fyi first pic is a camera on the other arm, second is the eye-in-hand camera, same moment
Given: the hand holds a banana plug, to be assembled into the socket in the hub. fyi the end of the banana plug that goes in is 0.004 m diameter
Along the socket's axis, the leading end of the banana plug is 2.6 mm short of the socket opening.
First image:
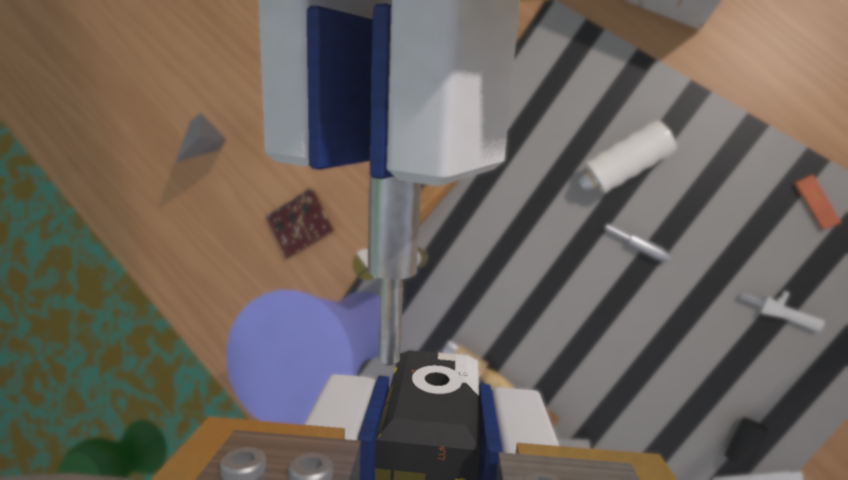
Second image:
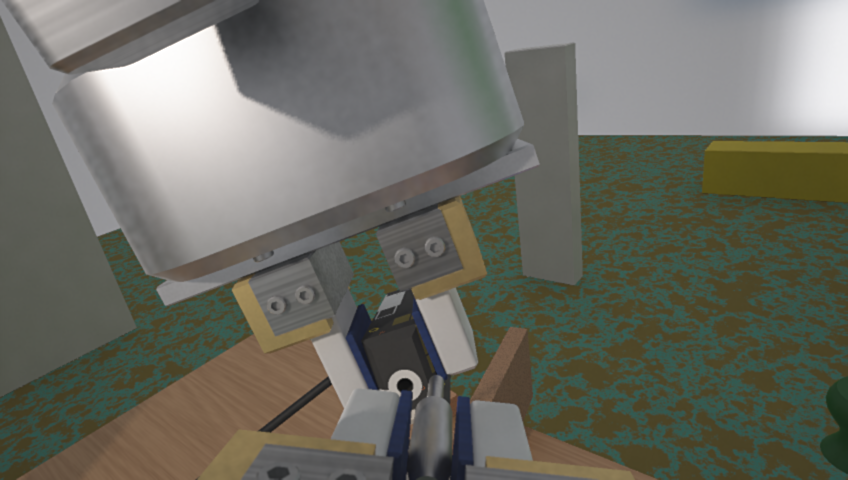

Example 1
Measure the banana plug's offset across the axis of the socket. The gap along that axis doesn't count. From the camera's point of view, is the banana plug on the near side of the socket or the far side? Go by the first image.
The far side.

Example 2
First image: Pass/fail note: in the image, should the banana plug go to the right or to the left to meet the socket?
To the right

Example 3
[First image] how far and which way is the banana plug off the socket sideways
9.0 mm left

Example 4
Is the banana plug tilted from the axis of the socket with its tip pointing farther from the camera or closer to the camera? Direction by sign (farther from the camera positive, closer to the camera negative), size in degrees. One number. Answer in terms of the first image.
0
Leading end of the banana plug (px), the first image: (389, 361)
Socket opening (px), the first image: (437, 379)
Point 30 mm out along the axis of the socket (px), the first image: (447, 222)
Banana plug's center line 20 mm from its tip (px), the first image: (392, 259)
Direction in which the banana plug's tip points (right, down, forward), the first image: [-0.05, 0.96, 0.29]
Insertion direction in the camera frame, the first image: [-0.05, 0.96, 0.29]
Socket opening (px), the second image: (405, 385)
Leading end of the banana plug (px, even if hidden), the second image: (436, 381)
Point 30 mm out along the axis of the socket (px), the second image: (391, 445)
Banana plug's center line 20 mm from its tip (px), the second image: (433, 417)
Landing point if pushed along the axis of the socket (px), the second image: (436, 377)
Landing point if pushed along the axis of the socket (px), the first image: (388, 373)

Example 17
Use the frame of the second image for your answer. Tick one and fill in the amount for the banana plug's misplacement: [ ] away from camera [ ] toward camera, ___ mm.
Toward camera, 4.0 mm
